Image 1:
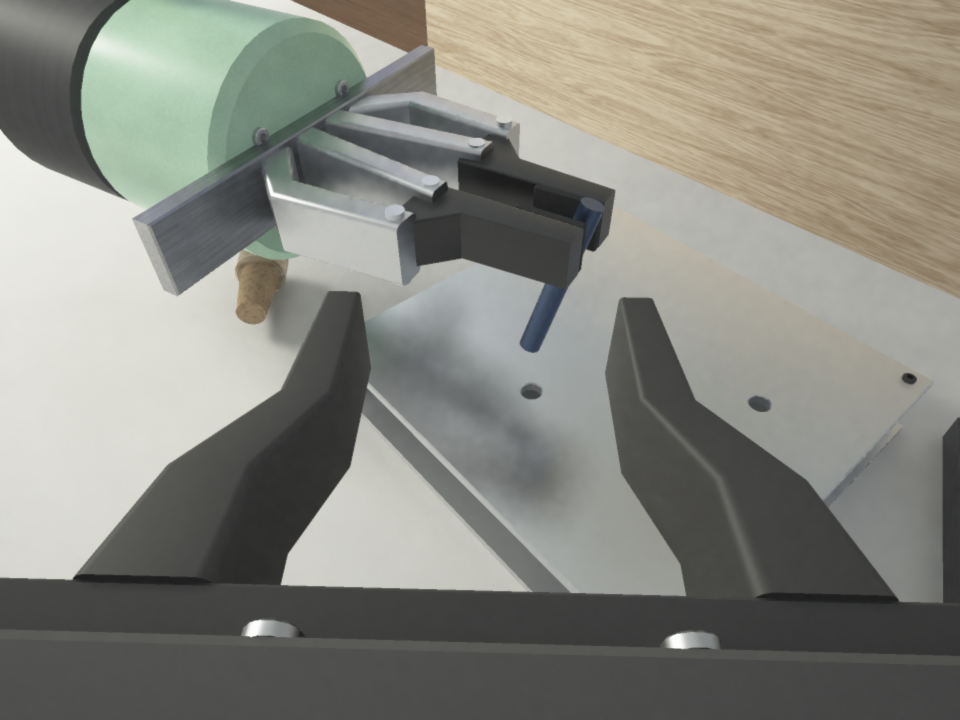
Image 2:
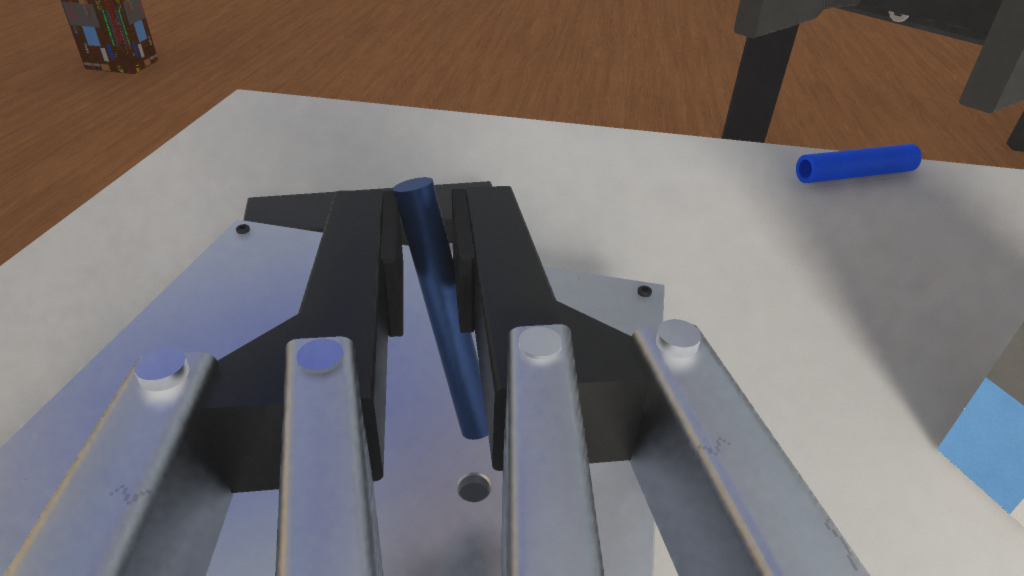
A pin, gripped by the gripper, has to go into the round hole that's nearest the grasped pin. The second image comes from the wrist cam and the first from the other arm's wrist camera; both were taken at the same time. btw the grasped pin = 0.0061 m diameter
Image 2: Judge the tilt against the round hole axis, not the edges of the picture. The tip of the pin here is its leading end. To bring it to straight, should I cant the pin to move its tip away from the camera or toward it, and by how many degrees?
Tip away from the camera, 12°
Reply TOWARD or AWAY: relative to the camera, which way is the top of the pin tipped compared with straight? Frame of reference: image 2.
AWAY
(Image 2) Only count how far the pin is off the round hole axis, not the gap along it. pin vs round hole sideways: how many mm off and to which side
0.6 mm, right
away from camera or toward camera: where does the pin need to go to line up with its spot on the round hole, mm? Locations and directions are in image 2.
away from camera, 1.2 mm
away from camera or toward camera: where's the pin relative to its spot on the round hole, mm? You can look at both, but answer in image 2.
toward camera, 1.2 mm
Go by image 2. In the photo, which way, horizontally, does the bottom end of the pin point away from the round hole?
Right
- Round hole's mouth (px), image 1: [531, 390]
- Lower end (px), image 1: [529, 345]
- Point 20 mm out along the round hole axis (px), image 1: [534, 343]
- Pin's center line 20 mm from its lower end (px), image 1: [554, 289]
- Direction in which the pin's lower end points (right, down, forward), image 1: [-0.28, 0.72, 0.64]
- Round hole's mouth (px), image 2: [474, 487]
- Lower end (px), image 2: [477, 428]
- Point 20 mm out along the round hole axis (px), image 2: [474, 419]
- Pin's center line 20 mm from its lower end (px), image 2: [452, 333]
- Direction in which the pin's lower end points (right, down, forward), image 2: [0.19, 0.88, 0.44]
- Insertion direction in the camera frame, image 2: [-0.04, 0.79, 0.61]
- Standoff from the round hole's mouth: 19.0 mm
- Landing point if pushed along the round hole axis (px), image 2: [477, 492]
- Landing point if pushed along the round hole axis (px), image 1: [526, 390]
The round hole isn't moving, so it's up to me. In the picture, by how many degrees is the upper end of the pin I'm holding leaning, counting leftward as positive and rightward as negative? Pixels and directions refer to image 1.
-16°
